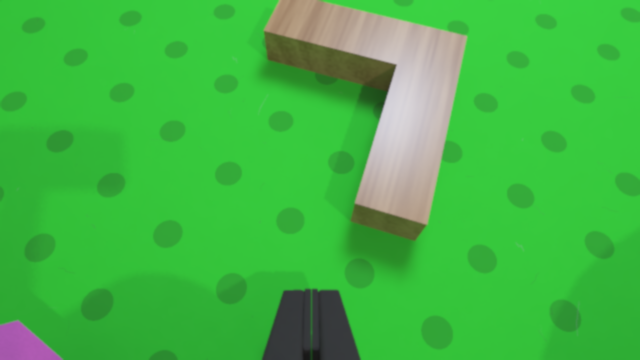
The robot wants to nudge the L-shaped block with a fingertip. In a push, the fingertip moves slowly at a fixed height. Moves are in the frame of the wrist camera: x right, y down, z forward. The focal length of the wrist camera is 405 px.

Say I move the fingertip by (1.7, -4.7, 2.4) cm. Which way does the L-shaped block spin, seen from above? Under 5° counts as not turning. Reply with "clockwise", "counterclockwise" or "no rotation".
no rotation
